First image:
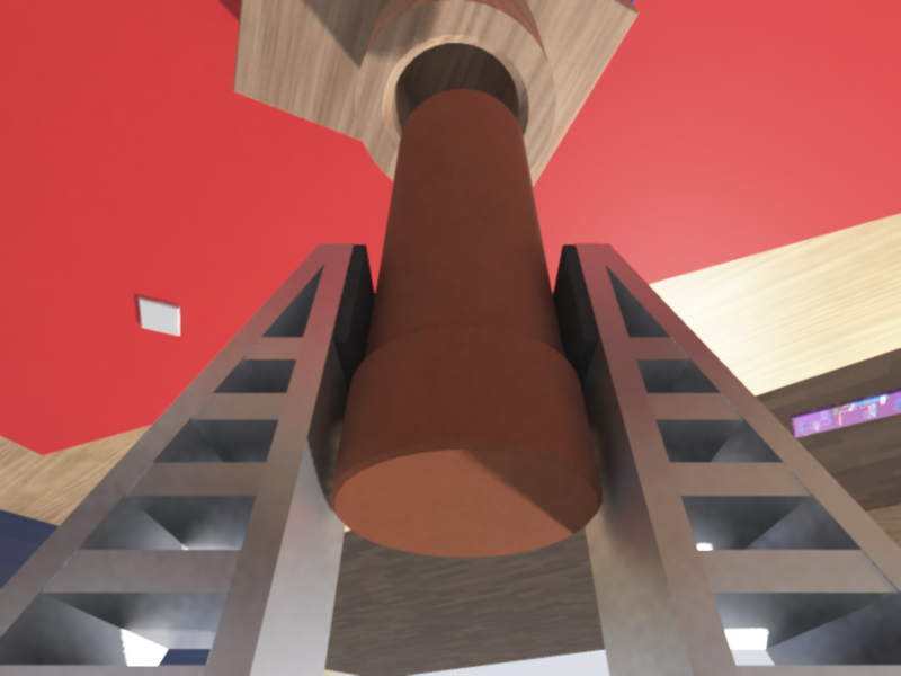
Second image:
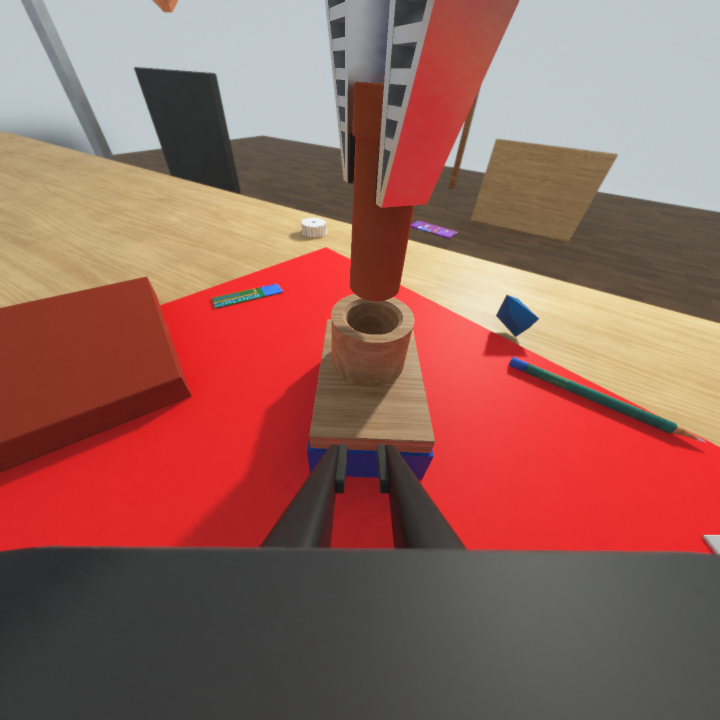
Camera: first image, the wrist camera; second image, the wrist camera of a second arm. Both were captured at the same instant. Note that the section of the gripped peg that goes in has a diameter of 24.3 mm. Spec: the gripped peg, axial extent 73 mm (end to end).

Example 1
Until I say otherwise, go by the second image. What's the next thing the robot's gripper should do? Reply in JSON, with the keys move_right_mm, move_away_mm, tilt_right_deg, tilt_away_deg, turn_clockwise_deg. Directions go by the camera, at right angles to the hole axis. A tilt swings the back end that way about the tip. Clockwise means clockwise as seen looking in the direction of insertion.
{"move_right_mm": 0.7, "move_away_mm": -1.1, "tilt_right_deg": 0, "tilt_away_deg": 0, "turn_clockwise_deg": 0}
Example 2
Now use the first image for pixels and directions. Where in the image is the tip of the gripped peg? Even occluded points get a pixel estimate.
[461, 148]
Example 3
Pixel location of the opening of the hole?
[455, 116]
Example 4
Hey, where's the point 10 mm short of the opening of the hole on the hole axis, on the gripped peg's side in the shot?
[455, 138]
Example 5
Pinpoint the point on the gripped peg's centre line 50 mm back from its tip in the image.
[464, 336]
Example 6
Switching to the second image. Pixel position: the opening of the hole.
[372, 315]
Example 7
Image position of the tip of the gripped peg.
[374, 289]
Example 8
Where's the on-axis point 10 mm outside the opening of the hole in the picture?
[374, 298]
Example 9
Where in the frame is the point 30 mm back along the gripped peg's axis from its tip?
[380, 227]
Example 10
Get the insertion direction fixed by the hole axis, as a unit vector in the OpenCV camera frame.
[-0.05, 0.72, 0.69]
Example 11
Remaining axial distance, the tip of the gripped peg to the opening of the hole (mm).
14 mm
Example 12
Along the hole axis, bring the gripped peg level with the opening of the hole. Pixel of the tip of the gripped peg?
[371, 313]
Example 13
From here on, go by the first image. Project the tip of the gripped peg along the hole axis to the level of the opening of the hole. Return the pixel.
[461, 116]
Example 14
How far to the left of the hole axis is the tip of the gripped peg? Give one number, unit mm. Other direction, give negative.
-1
